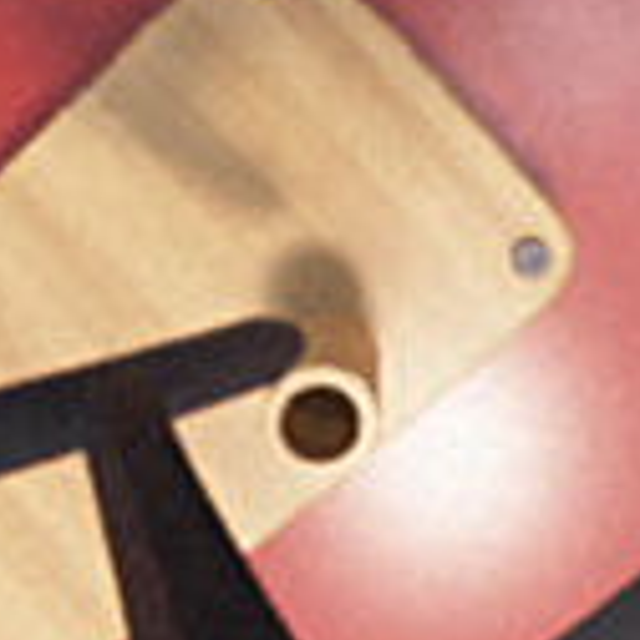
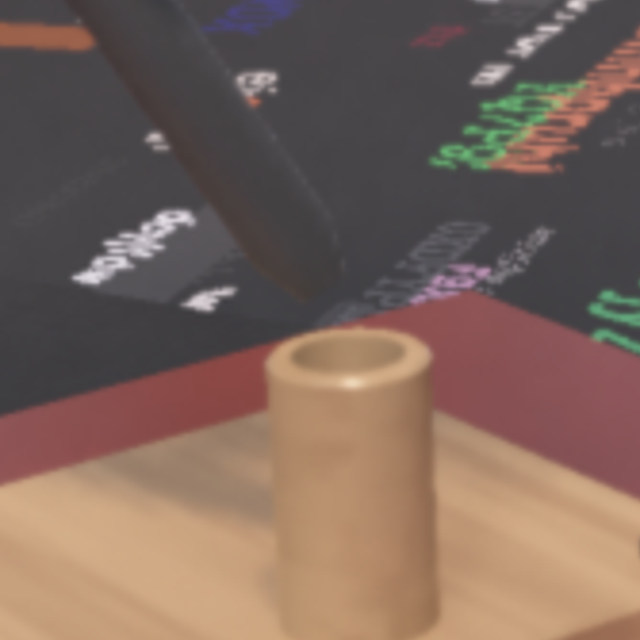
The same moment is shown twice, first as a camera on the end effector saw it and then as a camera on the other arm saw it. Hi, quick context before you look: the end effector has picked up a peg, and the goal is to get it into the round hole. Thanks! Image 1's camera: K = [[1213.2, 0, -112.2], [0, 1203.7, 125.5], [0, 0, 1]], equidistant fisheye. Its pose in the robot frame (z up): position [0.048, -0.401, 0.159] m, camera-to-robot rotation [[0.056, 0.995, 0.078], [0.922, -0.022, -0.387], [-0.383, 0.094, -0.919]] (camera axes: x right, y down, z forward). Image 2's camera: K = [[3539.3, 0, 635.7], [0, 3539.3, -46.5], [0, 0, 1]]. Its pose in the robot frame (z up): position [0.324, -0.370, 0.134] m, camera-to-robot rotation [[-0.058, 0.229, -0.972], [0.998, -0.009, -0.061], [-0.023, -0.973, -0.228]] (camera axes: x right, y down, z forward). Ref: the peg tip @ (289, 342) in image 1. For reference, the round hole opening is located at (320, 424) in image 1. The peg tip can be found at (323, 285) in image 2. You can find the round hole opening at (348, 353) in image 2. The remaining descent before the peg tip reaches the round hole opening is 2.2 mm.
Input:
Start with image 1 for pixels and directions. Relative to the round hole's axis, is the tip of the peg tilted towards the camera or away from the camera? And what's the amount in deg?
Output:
5 deg towards
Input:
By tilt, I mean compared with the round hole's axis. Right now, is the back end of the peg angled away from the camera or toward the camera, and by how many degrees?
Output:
Away from the camera, 5 degrees
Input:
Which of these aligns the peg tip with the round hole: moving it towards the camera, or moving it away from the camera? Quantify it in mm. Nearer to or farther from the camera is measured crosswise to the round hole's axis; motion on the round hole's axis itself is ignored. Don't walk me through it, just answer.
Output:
8.1 mm away
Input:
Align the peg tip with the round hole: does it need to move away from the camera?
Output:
yes
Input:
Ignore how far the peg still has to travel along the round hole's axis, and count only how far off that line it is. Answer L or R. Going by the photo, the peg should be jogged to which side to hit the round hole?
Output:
R
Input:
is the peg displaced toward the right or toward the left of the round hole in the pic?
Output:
toward the left
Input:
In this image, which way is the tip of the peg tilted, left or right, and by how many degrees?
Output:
Right, 32 degrees
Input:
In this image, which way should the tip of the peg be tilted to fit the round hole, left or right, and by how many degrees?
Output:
Left, 32 degrees
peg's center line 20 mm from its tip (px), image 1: (139, 390)
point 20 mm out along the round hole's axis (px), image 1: (306, 506)
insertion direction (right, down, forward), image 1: [0.38, -0.09, 0.92]
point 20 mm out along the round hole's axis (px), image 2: (336, 83)
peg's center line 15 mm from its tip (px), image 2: (207, 120)
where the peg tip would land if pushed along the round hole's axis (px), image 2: (325, 313)
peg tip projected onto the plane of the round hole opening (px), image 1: (291, 335)
